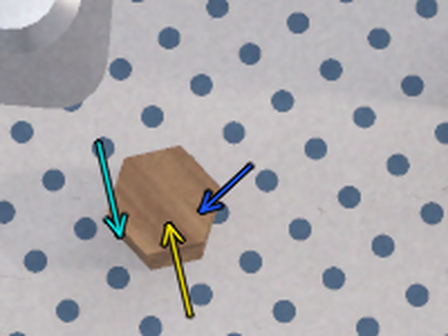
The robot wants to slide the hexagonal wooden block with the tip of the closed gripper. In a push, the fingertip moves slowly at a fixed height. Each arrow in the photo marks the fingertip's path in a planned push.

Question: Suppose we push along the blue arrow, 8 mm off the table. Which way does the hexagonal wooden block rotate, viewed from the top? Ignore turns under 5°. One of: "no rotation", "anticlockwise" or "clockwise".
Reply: clockwise
